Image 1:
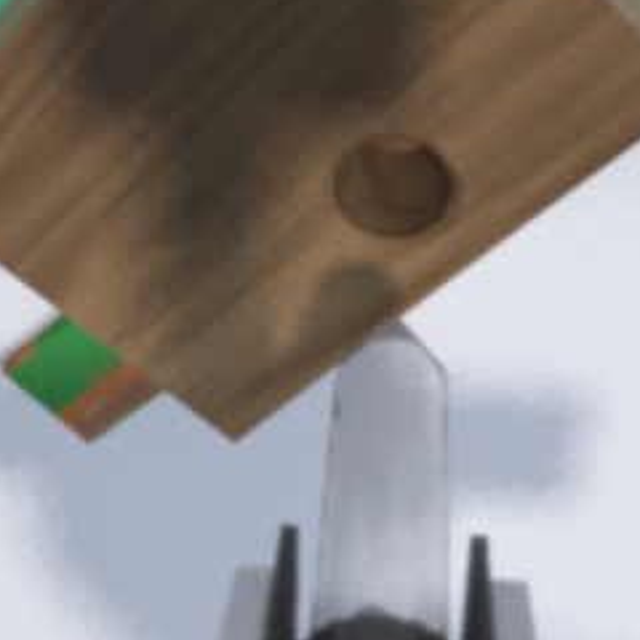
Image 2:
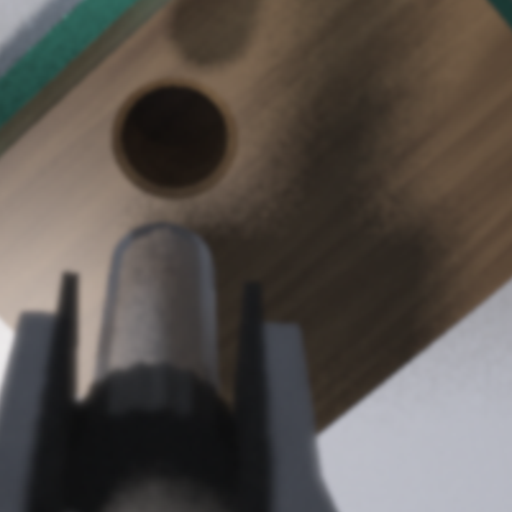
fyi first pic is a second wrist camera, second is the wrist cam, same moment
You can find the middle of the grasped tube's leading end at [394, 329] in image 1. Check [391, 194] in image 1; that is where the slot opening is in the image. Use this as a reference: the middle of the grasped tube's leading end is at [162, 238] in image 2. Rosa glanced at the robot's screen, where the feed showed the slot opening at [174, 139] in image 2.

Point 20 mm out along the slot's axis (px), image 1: [386, 296]
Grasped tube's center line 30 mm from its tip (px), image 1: [383, 550]
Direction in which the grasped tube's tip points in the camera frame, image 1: [0.08, -0.70, 0.71]
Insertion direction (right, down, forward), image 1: [0.08, -0.73, 0.68]
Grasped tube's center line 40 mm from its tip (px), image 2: [153, 420]
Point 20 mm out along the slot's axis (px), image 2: [173, 184]
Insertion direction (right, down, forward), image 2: [0.08, -0.38, 0.92]
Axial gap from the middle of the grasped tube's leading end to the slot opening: 29.7 mm
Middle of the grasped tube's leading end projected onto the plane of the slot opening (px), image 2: [166, 163]
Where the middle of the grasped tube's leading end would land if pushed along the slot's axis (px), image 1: [400, 170]
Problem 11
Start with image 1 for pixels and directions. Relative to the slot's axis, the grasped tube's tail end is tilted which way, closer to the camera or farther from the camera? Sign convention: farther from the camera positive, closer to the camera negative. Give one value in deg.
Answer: -2
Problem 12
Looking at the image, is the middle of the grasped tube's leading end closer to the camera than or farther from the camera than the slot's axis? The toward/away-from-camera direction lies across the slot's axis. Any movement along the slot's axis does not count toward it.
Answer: Closer
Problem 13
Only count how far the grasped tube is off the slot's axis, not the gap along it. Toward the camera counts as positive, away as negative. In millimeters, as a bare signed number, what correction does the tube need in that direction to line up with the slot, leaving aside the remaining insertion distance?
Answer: -3.1
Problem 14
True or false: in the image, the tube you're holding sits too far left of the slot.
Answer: False
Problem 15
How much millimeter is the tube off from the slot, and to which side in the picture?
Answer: 0.9 mm to the right
